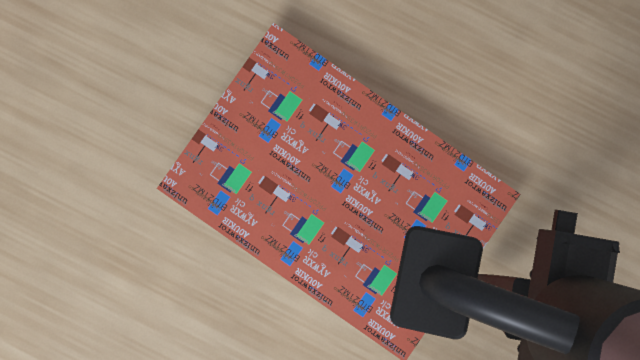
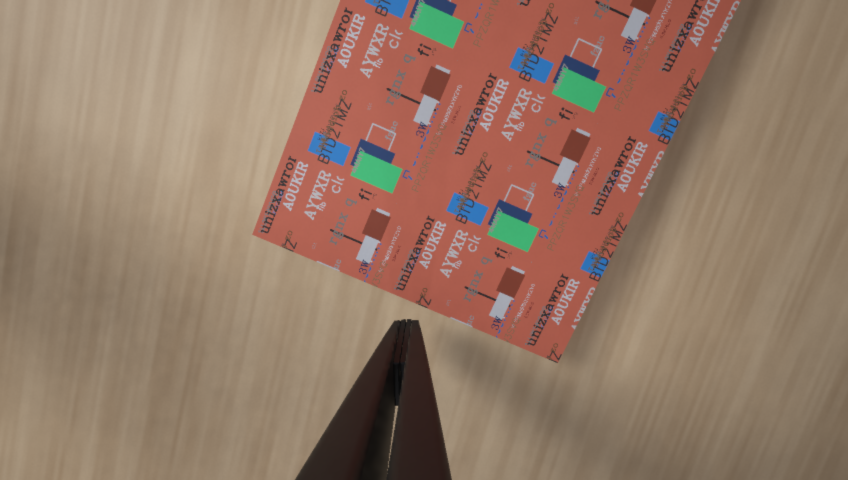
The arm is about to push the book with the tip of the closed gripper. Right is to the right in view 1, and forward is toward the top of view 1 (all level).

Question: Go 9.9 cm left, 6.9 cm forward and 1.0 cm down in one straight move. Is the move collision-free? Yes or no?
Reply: No
